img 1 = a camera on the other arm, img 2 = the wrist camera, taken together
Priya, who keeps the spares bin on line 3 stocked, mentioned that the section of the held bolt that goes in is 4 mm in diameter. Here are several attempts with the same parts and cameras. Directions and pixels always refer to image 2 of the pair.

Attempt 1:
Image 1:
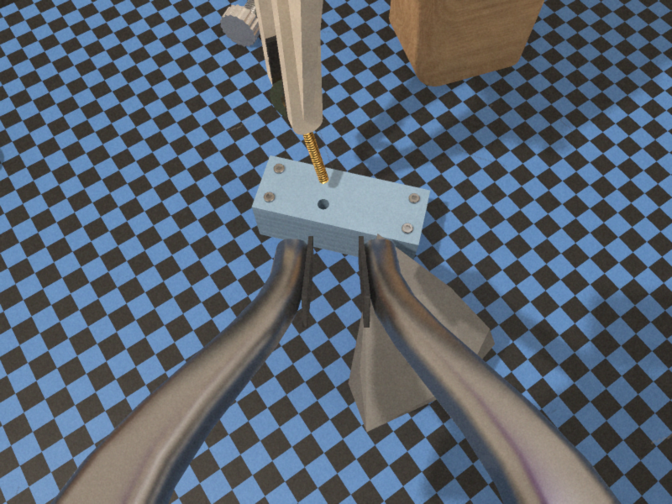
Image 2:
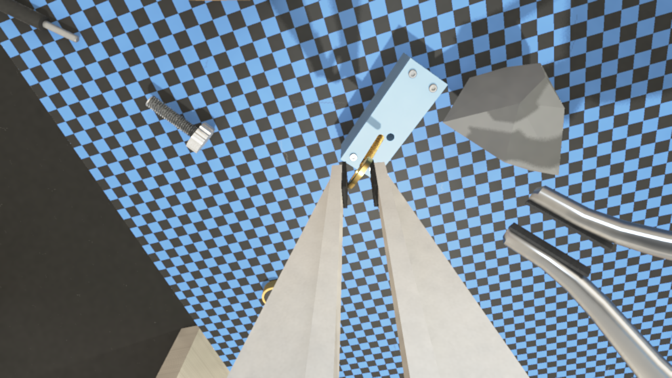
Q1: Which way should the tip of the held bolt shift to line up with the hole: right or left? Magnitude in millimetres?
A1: Right, 4.9 mm
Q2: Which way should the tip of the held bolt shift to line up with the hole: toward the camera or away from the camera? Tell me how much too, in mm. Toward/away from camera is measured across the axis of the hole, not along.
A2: Away, 4.2 mm
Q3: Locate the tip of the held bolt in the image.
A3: (380, 137)
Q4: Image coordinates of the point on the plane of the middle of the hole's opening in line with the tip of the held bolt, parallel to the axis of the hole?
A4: (379, 133)
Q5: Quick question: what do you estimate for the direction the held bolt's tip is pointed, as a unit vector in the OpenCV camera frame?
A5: [0.37, -0.55, 0.75]
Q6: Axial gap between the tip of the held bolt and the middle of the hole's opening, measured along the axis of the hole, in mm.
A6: 7.0 mm

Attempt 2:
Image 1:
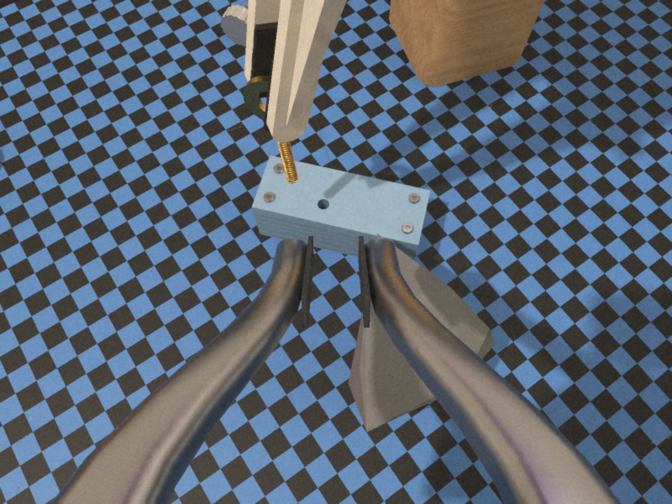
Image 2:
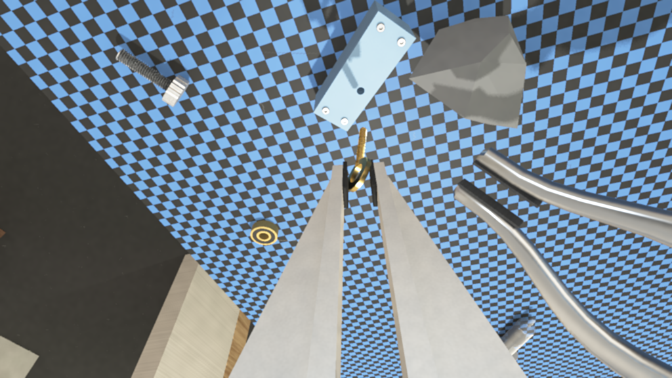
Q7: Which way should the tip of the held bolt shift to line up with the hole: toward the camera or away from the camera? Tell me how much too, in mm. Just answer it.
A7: Toward, 10.8 mm
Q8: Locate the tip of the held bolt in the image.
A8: (363, 129)
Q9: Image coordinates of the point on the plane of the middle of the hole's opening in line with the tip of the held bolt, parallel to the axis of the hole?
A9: (361, 107)
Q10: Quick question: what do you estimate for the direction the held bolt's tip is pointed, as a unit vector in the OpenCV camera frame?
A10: [0.12, -0.67, 0.73]
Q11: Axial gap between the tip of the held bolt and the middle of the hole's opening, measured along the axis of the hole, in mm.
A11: 25.7 mm
